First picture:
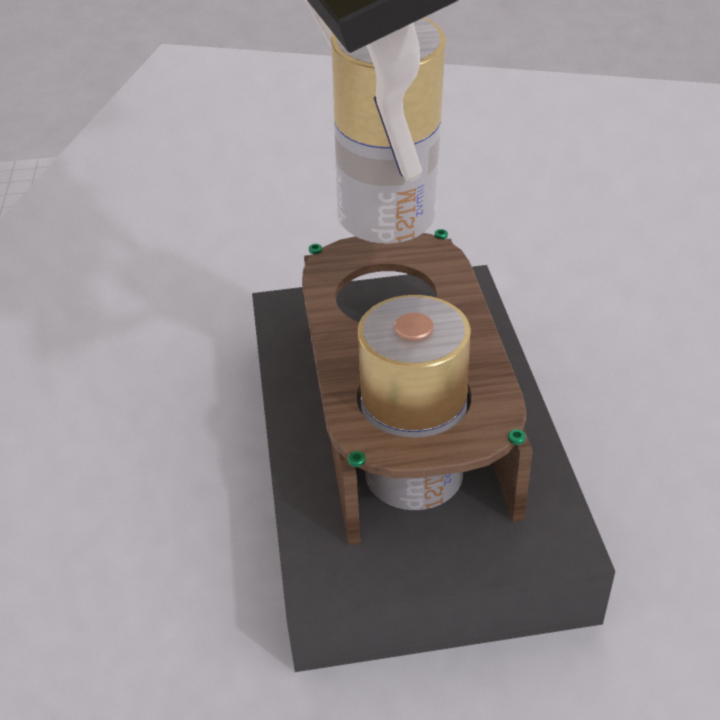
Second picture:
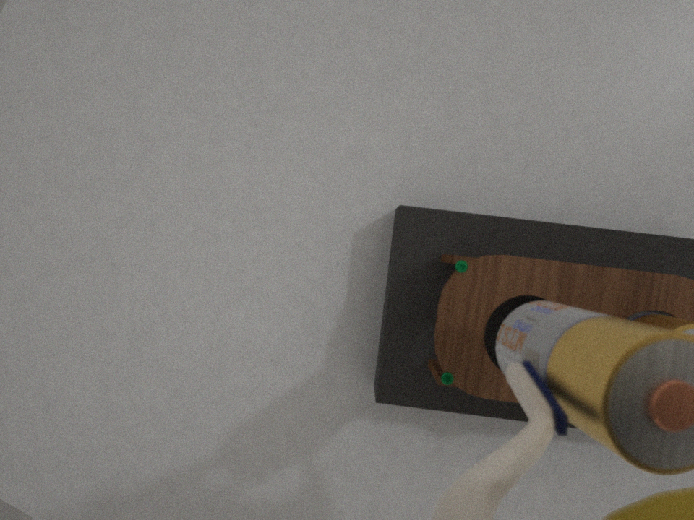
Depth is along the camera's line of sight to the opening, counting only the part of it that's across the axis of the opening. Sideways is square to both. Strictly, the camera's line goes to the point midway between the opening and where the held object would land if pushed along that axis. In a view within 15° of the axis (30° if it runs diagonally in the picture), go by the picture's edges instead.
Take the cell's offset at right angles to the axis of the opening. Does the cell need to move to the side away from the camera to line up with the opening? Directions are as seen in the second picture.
Yes
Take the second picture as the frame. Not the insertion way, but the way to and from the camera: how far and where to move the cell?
5 mm farther from the camera
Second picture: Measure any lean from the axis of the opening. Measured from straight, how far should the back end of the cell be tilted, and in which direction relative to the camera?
5°, toward the camera
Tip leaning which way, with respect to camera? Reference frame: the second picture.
Toward the camera.
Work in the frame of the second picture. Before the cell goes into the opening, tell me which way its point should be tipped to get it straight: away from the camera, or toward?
Away
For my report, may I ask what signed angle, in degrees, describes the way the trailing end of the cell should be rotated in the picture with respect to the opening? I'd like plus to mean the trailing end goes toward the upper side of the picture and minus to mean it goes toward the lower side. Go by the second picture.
-3°
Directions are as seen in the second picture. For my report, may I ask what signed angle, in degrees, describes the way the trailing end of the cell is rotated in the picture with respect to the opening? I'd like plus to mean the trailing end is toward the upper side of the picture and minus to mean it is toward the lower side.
+3°
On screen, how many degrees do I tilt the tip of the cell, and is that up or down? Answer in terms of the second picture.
3°, up
